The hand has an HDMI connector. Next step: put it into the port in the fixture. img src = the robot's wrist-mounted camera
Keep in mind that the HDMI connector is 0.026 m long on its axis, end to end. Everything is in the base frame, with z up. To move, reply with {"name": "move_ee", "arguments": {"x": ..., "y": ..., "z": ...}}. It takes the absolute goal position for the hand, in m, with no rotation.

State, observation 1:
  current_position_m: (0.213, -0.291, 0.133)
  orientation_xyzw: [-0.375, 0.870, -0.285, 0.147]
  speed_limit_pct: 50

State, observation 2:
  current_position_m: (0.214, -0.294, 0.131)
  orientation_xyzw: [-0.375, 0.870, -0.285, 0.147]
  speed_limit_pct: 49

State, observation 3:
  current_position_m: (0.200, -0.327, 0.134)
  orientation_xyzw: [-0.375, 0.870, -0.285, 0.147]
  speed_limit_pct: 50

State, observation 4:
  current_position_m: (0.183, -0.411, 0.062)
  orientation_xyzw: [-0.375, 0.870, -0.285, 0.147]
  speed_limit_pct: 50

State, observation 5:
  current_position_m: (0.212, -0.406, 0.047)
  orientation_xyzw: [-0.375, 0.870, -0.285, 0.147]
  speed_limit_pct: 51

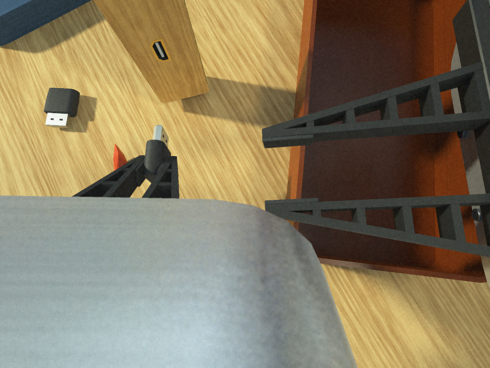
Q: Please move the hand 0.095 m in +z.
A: {"name": "move_ee", "arguments": {"x": 0.212, "y": -0.406, "z": 0.142}}
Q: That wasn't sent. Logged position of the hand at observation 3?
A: (0.200, -0.327, 0.134)
